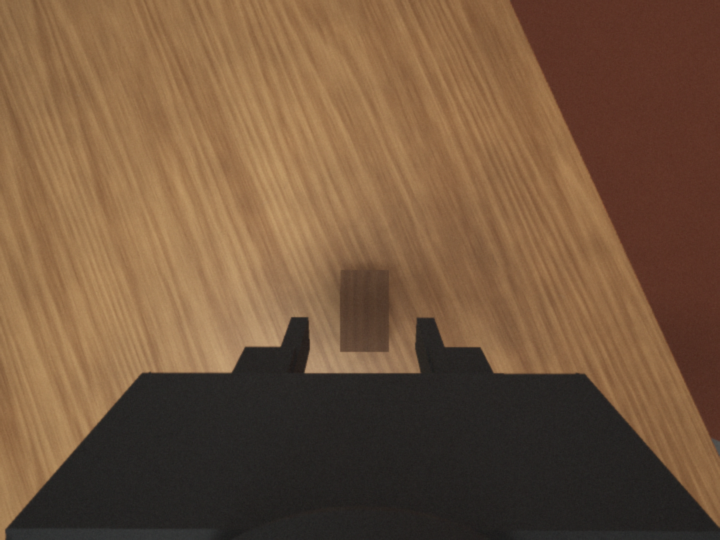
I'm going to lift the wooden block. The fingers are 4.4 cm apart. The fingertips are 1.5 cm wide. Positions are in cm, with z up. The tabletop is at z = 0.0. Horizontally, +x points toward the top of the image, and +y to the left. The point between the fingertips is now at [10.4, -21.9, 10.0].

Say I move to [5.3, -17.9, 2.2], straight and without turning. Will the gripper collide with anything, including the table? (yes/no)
no
